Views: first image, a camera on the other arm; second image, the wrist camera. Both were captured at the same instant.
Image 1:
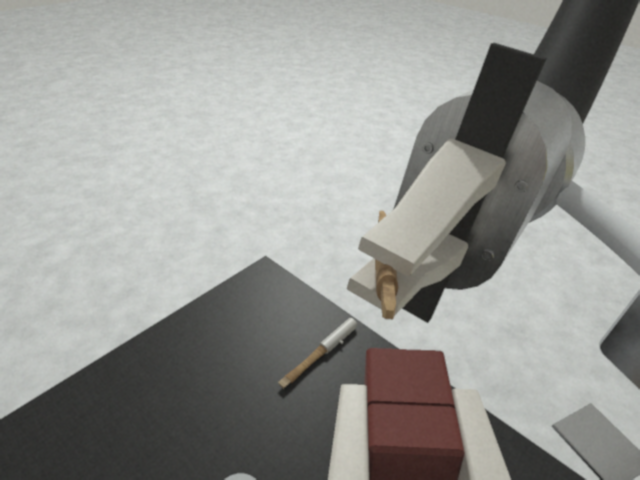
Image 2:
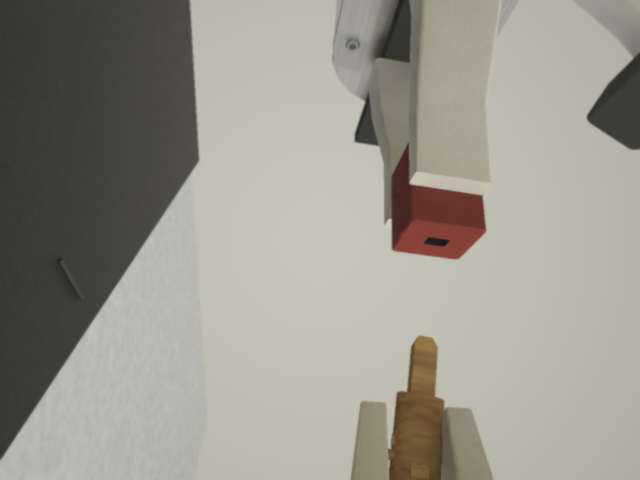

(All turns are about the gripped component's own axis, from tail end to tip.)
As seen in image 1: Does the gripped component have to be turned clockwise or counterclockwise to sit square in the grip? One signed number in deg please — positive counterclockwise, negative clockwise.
-9
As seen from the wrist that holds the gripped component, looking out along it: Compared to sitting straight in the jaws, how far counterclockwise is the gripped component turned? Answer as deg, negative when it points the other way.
-9
